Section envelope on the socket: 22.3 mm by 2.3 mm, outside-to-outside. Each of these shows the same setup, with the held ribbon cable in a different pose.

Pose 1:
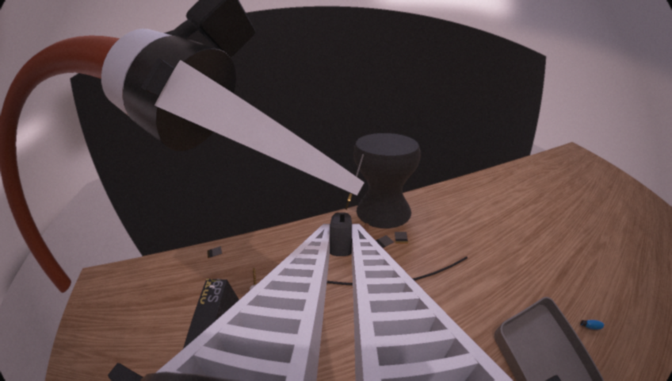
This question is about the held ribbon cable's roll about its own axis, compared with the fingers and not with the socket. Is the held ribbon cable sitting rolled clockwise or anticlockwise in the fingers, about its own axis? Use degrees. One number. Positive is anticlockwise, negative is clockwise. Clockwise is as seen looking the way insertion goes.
-2

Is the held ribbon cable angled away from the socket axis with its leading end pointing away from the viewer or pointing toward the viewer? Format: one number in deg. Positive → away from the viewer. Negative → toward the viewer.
-24

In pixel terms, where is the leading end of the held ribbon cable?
(347, 205)

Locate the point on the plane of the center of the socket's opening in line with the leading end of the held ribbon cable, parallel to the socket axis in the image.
(347, 217)

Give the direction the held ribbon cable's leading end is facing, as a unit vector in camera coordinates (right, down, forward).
[-0.30, 0.91, -0.29]

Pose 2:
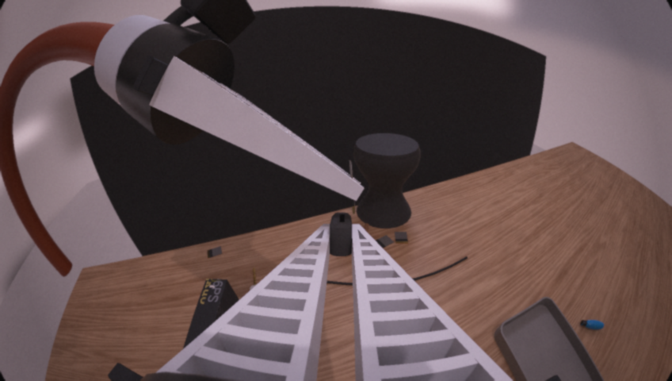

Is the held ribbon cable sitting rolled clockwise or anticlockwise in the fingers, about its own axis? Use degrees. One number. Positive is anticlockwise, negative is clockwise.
-3

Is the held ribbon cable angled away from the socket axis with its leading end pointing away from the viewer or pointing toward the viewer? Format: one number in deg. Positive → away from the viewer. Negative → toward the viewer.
-3

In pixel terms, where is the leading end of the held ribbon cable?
(354, 211)

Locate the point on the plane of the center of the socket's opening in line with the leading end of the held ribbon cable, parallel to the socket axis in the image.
(353, 217)

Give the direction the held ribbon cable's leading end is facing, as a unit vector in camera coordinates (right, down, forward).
[0.07, 1.00, 0.03]

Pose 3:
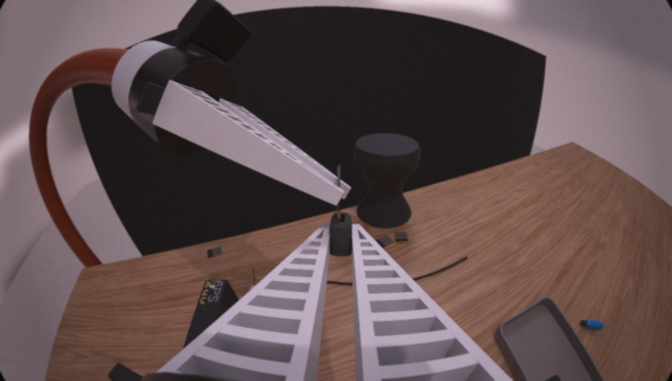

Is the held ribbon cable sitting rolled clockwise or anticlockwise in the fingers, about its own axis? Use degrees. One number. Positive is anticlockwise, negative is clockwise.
+12

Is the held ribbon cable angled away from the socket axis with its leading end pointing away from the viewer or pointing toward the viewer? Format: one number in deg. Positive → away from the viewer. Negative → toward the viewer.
-4

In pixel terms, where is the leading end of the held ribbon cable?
(338, 216)

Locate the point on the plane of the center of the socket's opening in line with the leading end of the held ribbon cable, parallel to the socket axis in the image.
(338, 217)

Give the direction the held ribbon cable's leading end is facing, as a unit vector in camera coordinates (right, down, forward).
[-0.01, 1.00, 0.03]

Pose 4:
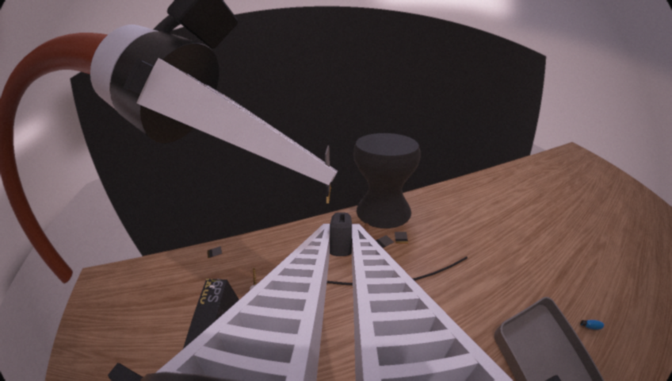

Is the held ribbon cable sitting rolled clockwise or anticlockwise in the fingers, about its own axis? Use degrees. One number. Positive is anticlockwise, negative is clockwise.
0

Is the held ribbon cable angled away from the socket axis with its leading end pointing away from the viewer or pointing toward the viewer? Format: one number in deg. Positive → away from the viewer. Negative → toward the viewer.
+18

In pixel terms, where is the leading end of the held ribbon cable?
(328, 195)

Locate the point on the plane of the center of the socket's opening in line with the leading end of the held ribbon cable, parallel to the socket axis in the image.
(328, 213)

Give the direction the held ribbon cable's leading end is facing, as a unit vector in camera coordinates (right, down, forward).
[0.02, 0.92, 0.39]

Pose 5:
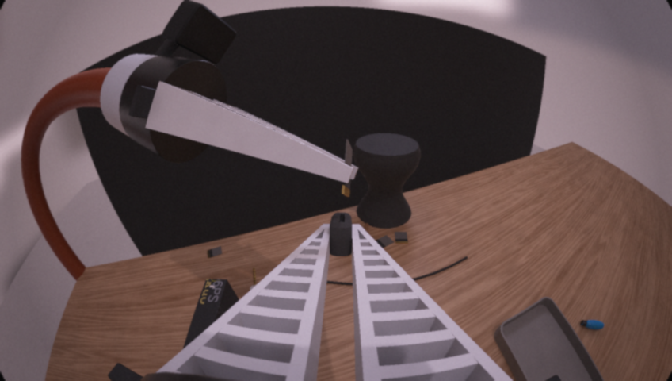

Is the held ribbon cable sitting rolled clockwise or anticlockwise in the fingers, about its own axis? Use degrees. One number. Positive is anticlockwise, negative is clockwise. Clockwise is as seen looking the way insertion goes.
-1

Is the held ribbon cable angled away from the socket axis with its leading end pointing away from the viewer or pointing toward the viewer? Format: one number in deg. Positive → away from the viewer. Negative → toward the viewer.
-11

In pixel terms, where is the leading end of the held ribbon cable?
(345, 195)

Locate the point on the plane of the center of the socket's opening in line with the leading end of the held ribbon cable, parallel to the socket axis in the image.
(345, 219)

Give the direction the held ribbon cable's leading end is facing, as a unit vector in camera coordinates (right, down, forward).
[-0.08, 0.99, -0.09]

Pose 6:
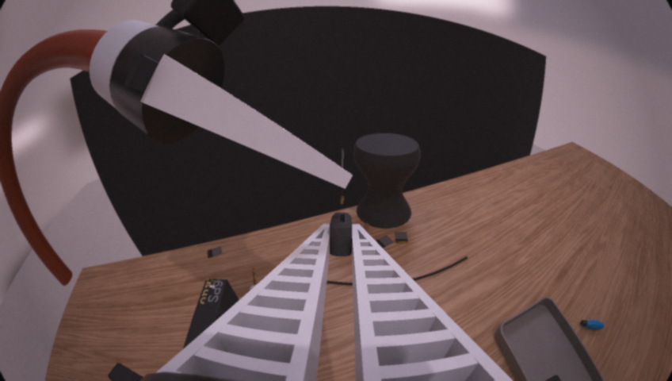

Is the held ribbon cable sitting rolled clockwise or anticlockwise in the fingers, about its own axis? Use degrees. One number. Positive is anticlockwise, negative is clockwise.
0

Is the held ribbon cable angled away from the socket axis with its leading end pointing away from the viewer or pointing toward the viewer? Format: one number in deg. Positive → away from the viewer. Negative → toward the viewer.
0

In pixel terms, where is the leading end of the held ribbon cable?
(342, 201)

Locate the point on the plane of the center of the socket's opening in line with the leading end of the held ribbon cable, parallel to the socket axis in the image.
(342, 217)

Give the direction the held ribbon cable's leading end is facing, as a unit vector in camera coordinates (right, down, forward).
[-0.01, 1.00, 0.09]

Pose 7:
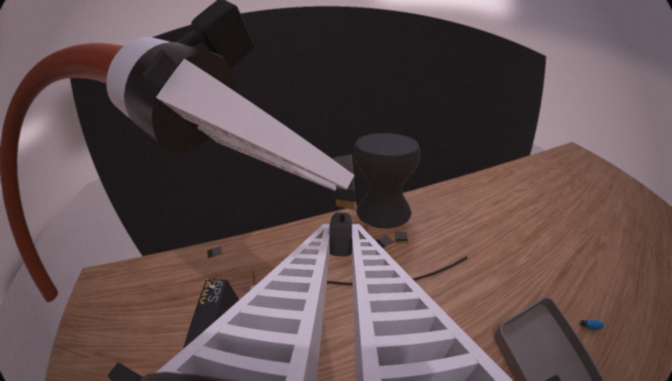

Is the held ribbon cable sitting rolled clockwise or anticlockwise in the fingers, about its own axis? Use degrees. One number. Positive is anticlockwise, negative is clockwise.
+26

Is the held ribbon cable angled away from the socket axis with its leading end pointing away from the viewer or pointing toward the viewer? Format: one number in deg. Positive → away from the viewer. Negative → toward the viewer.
0

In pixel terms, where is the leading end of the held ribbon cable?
(345, 207)

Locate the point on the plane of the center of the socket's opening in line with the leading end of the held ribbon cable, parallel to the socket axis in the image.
(345, 218)

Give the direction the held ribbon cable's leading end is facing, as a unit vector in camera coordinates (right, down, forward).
[0.08, 0.99, 0.09]

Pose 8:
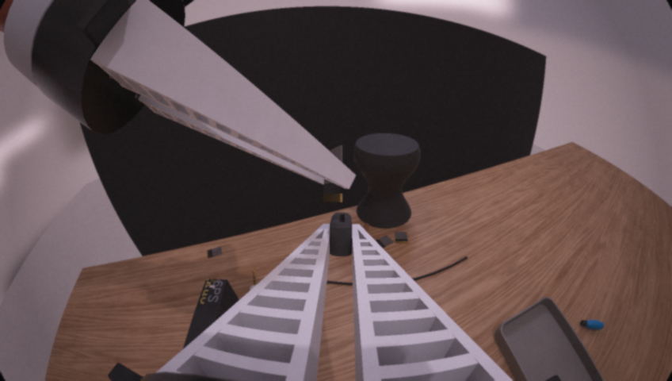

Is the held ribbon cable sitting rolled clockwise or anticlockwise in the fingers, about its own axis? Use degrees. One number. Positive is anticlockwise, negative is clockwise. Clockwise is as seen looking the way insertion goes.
0

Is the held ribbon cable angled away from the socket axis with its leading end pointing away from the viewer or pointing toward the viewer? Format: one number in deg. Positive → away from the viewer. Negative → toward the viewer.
-9

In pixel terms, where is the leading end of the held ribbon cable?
(332, 202)

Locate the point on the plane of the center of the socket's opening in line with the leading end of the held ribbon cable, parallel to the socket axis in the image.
(332, 220)

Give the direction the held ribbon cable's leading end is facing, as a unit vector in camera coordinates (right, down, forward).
[-0.01, 1.00, -0.05]
